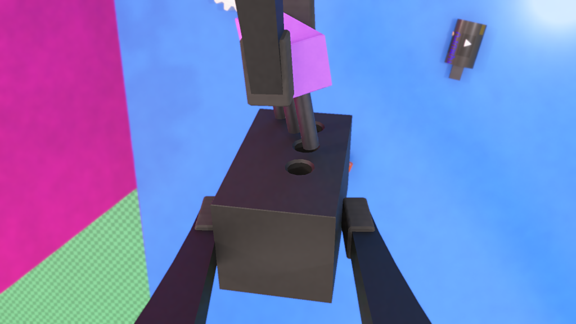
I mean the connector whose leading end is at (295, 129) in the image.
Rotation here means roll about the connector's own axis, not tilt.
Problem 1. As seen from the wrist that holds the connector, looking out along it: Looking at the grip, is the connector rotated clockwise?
no
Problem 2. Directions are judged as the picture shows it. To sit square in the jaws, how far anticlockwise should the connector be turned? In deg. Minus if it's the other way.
-32
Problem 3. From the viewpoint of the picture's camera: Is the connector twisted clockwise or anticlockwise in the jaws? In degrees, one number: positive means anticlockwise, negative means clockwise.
+32
